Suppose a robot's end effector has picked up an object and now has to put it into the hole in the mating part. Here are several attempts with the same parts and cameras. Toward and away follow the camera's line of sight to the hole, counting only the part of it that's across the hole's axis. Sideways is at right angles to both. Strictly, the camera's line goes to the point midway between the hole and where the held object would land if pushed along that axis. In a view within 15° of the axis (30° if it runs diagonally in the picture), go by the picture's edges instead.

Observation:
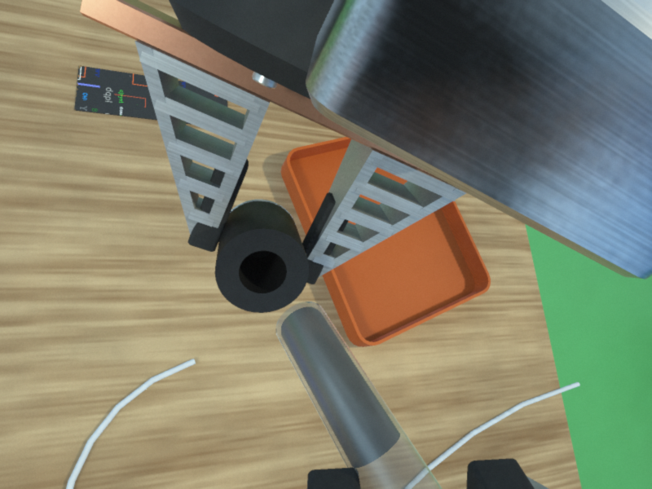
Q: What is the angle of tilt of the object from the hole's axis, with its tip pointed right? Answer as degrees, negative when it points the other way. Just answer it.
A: -16.5
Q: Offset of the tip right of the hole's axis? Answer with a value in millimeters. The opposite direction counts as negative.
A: 6.2
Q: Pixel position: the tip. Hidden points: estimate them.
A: [298, 318]
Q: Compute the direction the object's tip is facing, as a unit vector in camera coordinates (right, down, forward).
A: [-0.47, -0.61, 0.64]
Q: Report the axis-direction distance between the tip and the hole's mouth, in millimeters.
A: 23.9

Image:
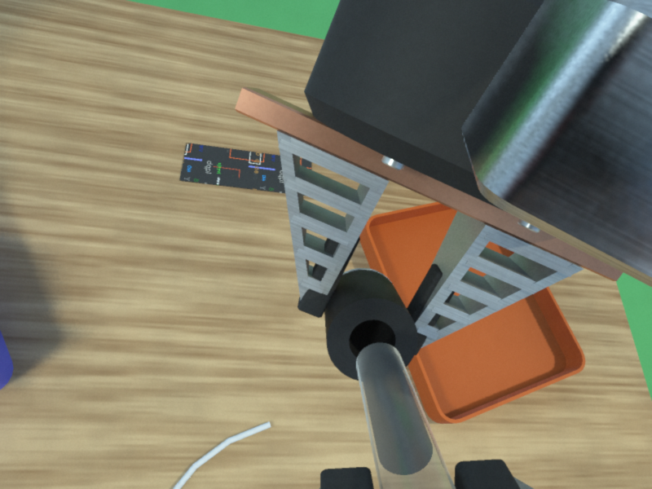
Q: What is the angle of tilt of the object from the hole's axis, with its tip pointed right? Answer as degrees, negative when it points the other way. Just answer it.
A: 0.0
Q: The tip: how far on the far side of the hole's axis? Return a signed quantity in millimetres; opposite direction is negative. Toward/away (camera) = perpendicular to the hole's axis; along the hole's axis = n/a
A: 0.0
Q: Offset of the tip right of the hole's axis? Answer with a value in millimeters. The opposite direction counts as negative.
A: 0.0
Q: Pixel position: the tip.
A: [378, 361]
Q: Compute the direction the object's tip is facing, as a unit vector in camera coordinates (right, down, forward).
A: [-0.03, -0.24, 0.97]
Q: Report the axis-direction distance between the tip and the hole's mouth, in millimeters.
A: 10.4

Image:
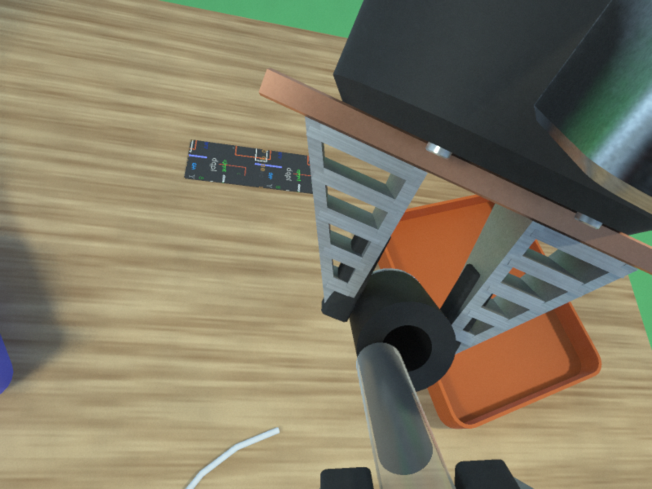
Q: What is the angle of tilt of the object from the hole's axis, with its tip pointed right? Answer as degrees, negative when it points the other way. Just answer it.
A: 0.0
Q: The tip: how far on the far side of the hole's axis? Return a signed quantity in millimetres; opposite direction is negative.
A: 0.1
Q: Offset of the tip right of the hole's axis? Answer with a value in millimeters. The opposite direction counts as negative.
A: -7.3
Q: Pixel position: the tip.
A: [378, 361]
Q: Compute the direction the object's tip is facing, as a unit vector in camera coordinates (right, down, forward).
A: [-0.03, -0.24, 0.97]
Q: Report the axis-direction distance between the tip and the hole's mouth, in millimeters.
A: 1.1

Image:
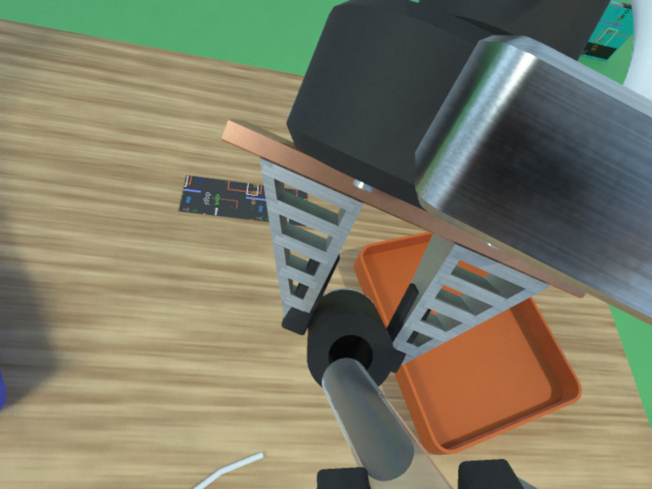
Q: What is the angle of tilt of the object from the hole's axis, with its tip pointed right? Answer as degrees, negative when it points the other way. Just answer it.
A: -11.0
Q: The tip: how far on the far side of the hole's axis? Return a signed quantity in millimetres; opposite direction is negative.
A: -1.5
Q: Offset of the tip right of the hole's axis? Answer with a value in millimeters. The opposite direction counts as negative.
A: -2.7
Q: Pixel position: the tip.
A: [343, 378]
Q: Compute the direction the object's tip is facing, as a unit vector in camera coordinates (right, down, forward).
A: [-0.21, -0.12, 0.97]
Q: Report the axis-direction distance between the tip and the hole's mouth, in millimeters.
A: 14.8

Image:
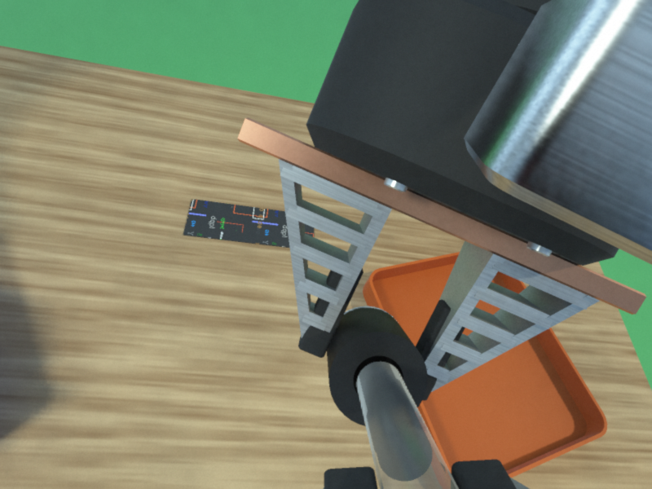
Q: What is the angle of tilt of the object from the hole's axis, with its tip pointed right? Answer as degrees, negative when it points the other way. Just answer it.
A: 0.0
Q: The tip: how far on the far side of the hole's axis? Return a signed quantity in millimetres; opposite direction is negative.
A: 0.0
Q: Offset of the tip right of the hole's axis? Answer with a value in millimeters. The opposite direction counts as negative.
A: -0.1
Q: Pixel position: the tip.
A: [378, 382]
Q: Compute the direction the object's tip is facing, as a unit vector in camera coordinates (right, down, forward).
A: [-0.02, -0.09, 1.00]
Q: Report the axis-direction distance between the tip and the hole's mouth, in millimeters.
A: 1.1

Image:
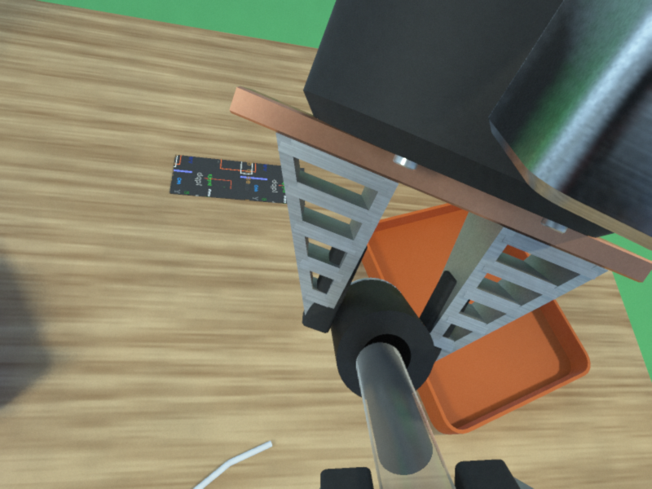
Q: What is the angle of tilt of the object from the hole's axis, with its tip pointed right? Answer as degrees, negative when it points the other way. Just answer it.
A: 1.9
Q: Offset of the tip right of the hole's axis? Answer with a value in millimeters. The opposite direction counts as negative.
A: -2.0
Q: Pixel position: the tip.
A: [378, 361]
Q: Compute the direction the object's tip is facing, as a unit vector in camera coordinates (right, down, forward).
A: [-0.03, -0.24, 0.97]
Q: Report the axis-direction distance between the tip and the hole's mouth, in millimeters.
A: 1.6

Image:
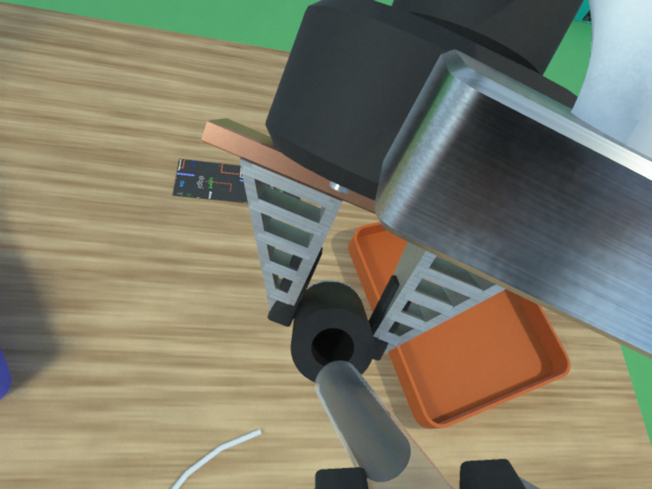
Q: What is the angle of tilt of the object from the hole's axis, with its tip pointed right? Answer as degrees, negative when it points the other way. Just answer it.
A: -13.6
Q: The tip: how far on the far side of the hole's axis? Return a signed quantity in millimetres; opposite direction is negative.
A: -1.5
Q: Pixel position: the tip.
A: [336, 381]
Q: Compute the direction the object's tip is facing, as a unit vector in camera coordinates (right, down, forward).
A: [-0.25, -0.11, 0.96]
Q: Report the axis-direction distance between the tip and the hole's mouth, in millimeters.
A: 20.2

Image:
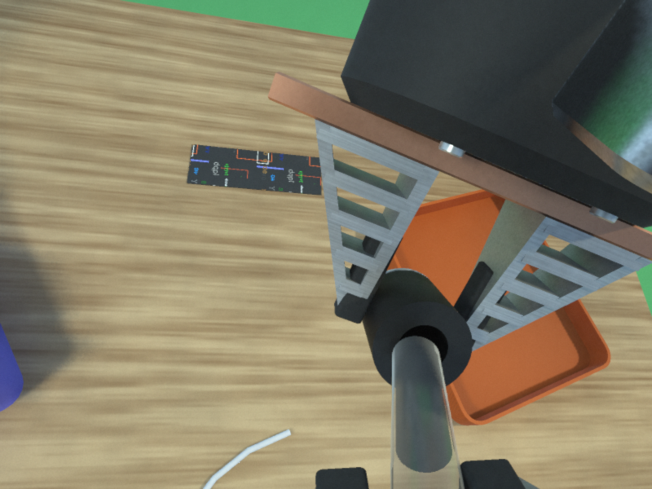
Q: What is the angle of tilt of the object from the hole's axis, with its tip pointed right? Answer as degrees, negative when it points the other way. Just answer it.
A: 11.4
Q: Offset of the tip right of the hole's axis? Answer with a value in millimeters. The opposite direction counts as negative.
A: -2.1
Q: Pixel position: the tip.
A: [415, 354]
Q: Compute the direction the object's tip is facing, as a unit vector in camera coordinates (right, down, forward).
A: [0.16, -0.29, 0.94]
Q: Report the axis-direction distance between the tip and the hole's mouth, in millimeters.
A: 1.4
